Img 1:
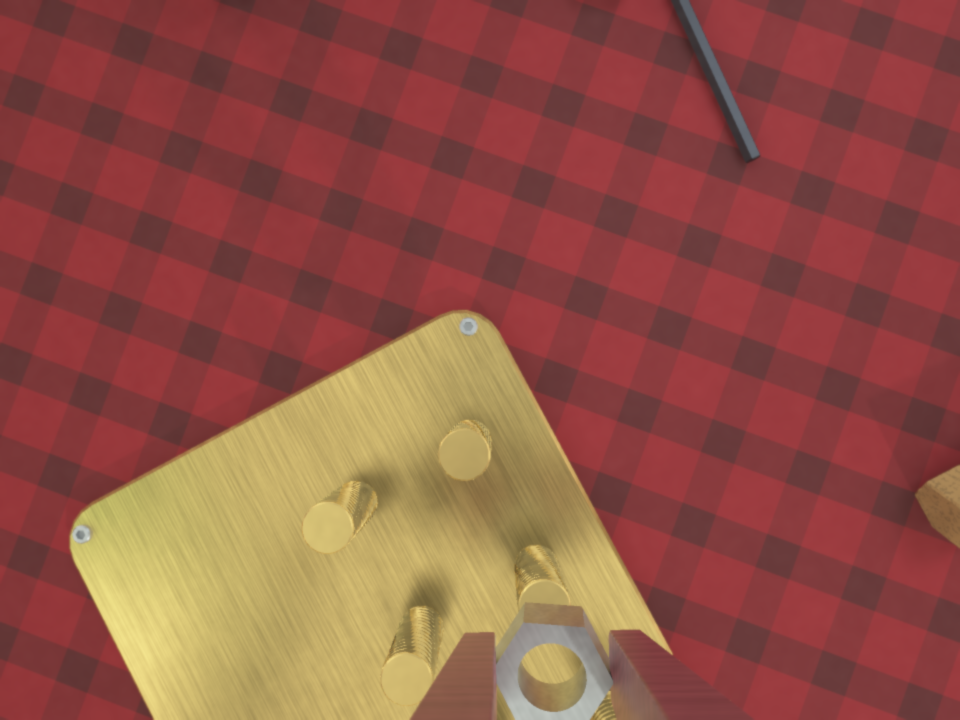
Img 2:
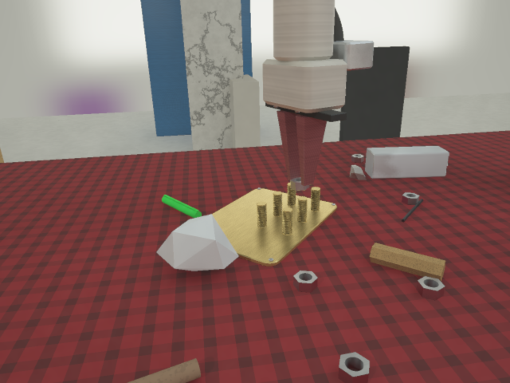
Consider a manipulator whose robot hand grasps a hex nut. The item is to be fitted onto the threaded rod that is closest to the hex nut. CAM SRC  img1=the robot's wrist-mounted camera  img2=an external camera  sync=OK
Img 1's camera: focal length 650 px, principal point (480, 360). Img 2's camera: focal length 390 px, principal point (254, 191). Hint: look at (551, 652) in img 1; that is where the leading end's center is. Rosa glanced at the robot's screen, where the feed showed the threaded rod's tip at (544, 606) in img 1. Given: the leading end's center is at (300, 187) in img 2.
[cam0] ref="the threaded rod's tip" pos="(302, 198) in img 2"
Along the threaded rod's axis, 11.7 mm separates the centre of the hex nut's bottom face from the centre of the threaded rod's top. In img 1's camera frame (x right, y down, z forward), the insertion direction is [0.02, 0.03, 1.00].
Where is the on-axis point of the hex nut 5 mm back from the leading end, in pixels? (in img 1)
(551, 666)

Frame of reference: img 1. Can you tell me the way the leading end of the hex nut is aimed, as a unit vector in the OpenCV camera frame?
[0.10, -0.01, 0.99]

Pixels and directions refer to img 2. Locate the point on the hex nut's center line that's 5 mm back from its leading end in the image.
(299, 183)

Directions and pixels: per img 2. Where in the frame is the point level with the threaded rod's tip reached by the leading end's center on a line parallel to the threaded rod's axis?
(299, 198)

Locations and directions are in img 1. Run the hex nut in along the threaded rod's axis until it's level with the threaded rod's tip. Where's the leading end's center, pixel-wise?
(546, 624)

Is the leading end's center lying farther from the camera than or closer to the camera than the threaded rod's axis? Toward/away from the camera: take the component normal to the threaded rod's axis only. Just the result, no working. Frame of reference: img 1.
Farther

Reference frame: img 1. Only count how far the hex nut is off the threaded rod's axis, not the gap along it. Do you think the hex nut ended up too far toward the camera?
No

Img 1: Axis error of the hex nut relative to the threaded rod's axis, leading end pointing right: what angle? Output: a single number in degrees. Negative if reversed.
5

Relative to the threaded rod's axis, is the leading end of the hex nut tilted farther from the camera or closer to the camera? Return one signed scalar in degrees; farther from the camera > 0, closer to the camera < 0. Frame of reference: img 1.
-1
